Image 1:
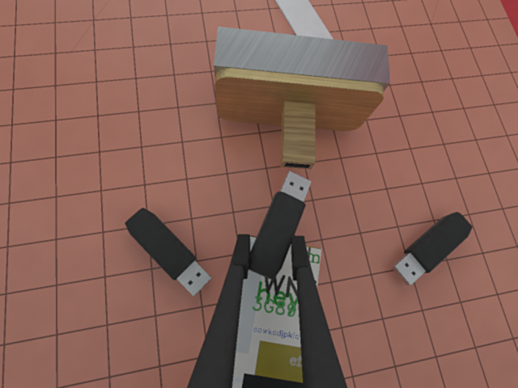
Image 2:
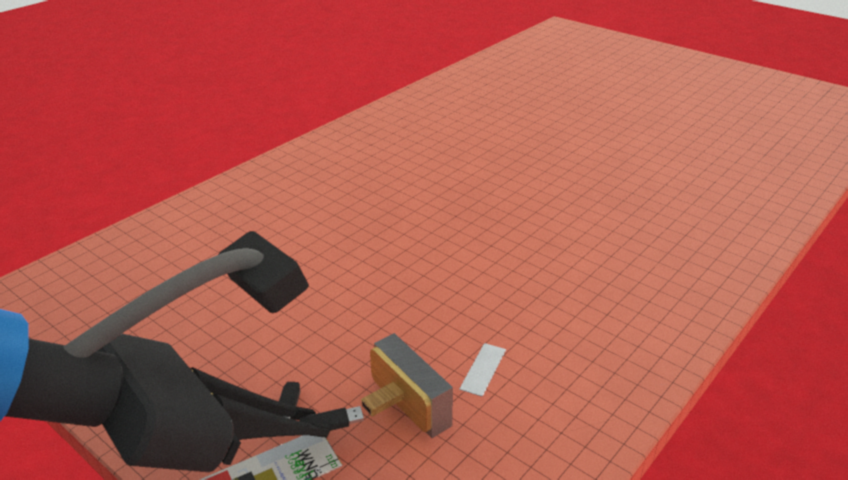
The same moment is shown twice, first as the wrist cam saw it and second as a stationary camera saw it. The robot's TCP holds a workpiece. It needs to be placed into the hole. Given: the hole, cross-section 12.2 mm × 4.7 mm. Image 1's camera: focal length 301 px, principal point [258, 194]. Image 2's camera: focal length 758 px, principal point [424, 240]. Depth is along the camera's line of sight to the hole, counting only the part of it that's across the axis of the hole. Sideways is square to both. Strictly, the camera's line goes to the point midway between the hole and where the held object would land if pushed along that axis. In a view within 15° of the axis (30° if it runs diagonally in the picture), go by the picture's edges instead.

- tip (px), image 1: [299, 177]
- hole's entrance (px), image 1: [297, 165]
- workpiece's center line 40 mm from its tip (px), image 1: [268, 253]
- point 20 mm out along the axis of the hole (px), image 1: [296, 205]
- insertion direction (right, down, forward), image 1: [0.05, -0.96, 0.27]
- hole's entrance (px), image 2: [366, 407]
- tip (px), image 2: [362, 413]
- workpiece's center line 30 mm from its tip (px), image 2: [325, 421]
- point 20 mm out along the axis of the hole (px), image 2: [345, 419]
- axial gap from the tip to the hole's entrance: 5 mm
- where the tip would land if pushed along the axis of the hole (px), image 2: [367, 410]
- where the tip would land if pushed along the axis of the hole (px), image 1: [299, 167]
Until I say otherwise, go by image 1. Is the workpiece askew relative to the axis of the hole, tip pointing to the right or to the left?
right
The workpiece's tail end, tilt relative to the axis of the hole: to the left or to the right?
left
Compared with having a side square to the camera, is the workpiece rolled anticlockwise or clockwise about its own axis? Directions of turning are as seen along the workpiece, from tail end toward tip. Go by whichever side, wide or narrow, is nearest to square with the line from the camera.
clockwise
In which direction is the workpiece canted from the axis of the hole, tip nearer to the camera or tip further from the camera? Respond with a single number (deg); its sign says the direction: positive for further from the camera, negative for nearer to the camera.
5
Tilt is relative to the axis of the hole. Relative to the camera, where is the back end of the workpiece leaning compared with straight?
Toward the camera
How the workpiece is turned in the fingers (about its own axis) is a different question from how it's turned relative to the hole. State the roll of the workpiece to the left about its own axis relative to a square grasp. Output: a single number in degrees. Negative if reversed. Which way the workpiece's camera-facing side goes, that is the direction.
-16
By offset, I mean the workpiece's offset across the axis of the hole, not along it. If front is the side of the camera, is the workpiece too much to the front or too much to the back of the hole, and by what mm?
Too much to the back, 2 mm.
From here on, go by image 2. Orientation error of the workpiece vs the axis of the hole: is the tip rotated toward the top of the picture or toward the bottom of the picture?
down
